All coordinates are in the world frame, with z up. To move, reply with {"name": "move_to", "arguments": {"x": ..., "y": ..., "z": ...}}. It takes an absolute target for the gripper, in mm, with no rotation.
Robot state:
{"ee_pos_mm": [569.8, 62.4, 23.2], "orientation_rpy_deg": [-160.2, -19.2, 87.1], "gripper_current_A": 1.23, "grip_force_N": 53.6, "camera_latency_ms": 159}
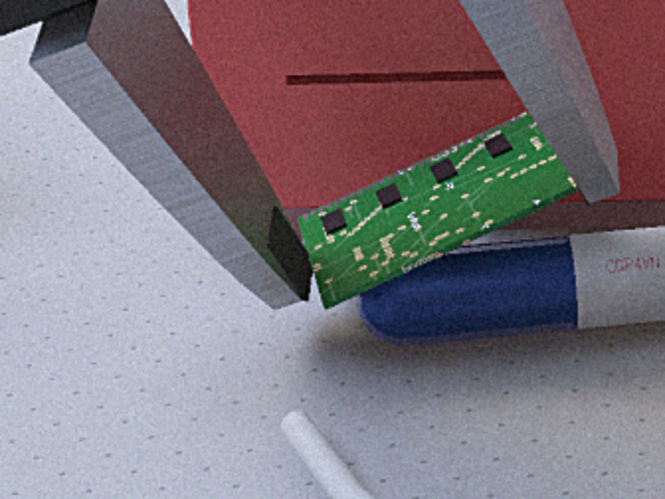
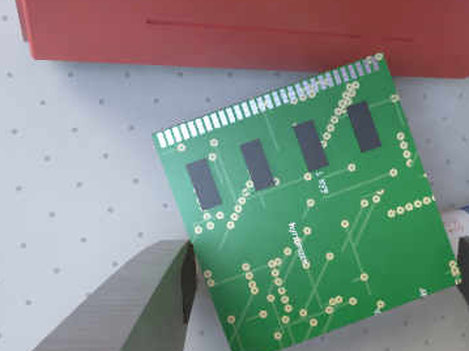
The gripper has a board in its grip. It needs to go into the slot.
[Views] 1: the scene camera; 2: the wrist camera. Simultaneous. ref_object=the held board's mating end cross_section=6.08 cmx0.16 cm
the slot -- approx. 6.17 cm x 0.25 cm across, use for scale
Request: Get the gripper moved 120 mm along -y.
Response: {"name": "move_to", "arguments": {"x": 569.8, "y": -57.6, "z": 23.2}}

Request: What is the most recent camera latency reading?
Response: 159 ms
